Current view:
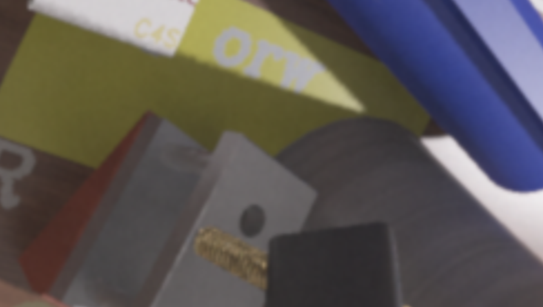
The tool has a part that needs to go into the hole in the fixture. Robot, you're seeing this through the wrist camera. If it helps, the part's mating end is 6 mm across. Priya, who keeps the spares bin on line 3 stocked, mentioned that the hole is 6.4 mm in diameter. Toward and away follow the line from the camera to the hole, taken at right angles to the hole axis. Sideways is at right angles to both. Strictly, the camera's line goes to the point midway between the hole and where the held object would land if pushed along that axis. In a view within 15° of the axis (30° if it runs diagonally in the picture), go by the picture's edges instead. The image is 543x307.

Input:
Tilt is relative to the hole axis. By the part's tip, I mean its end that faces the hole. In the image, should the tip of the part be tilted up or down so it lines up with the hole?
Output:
down

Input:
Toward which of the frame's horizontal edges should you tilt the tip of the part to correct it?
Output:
Toward the bottom edge

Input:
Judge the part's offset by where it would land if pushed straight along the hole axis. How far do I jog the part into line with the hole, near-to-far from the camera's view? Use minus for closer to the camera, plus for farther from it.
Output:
+12 mm

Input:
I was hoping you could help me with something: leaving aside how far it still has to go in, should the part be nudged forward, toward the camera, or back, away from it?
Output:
back

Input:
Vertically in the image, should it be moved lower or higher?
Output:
Higher

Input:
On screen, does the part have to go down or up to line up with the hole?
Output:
Up

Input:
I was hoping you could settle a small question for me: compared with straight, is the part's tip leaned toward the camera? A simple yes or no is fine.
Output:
Yes
